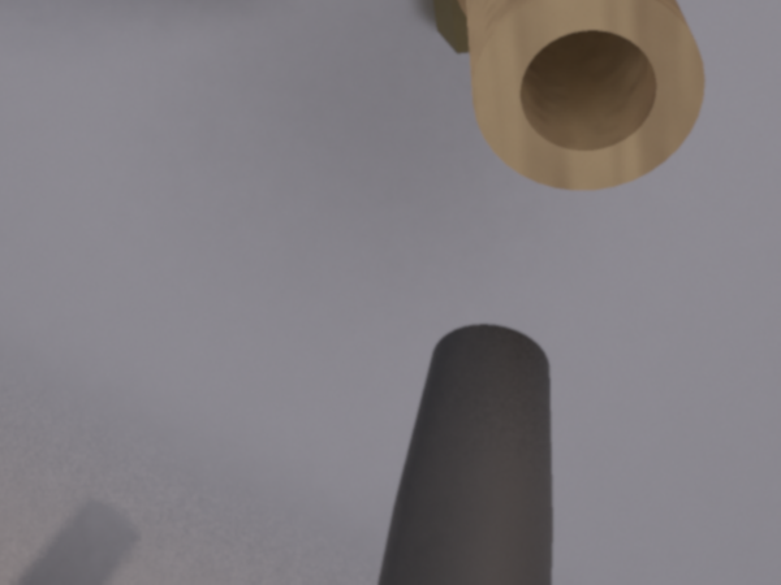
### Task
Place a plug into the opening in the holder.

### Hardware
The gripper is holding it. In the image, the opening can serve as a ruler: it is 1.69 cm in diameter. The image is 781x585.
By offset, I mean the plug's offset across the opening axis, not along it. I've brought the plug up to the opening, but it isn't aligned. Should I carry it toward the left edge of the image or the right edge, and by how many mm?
The right edge, 16.4 mm
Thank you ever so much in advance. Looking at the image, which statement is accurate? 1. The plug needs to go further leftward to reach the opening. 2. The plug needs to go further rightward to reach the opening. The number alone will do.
2
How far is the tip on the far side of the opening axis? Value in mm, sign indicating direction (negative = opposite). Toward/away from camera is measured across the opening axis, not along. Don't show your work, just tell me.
+22.7
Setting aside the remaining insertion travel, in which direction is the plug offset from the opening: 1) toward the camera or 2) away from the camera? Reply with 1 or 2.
2
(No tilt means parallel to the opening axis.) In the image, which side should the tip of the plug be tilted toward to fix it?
Left
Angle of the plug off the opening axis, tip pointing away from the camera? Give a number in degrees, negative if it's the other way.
-8
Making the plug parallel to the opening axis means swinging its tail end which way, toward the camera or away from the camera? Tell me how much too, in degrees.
toward, 8 deg
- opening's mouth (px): [588, 92]
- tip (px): [490, 365]
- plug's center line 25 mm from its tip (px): [468, 554]
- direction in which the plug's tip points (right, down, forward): [0.14, -0.58, 0.80]
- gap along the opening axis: 21.9 mm
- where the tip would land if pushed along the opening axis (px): [483, 258]
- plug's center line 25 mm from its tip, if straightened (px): [501, 530]
